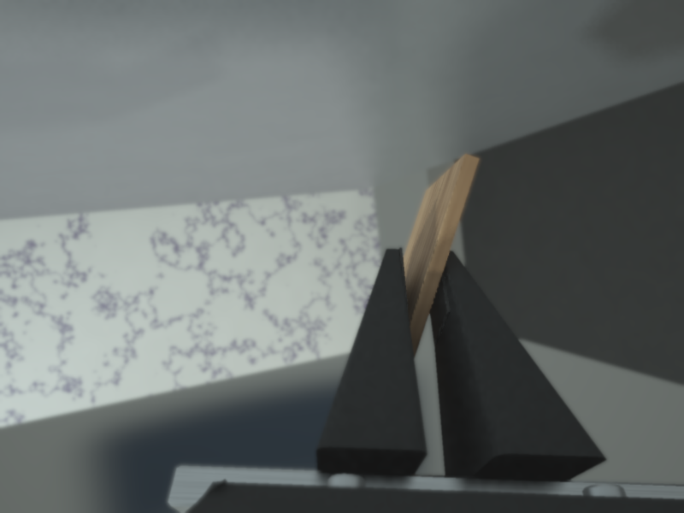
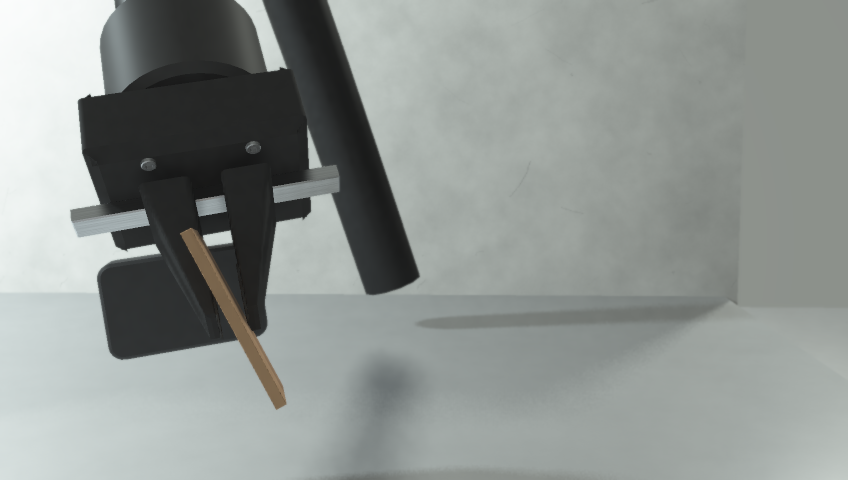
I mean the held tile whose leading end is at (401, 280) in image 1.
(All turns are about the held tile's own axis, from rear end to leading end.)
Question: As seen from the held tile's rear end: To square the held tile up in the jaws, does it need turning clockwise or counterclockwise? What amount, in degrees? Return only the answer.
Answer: Counterclockwise, 17 degrees
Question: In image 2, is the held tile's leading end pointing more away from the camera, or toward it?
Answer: Toward
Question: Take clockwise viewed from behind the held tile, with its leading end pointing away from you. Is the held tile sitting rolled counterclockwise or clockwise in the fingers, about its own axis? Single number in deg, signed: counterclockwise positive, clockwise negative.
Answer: -17
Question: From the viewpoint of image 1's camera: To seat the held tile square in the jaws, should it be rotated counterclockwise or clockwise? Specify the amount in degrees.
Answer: Counterclockwise, 17 degrees
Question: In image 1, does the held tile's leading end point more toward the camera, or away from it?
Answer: Away
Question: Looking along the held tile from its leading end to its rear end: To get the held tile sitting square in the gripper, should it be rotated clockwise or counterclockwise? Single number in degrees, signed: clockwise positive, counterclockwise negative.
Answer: 17
